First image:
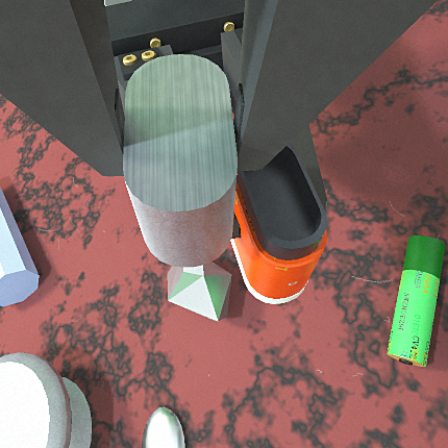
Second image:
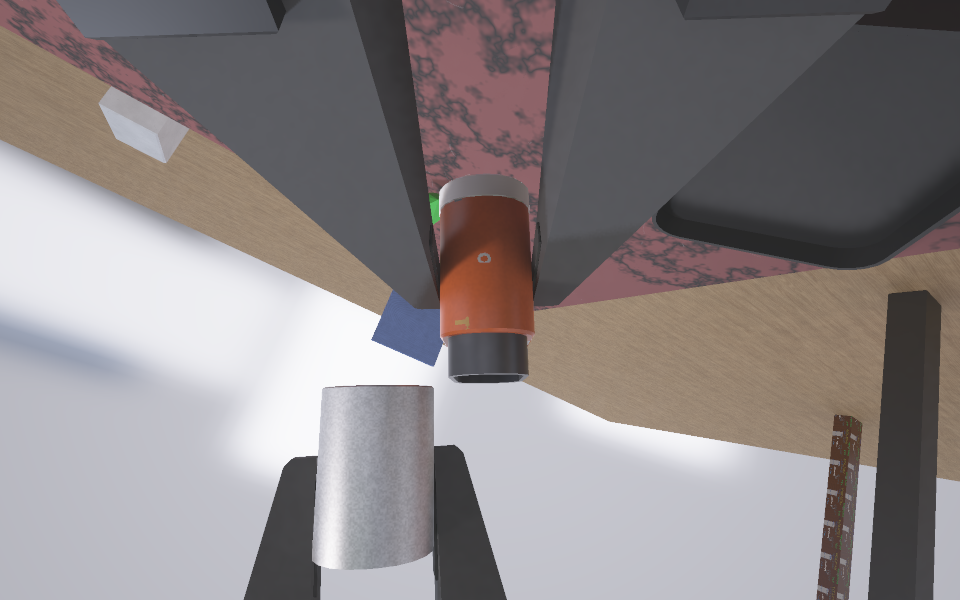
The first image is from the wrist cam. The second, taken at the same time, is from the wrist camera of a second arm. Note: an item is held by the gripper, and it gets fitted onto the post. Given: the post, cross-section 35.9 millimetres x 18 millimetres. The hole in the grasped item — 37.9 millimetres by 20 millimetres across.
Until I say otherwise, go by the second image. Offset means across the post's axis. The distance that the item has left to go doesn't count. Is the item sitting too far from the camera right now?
No

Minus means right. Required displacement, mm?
-25.7 mm

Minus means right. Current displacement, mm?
25.7 mm
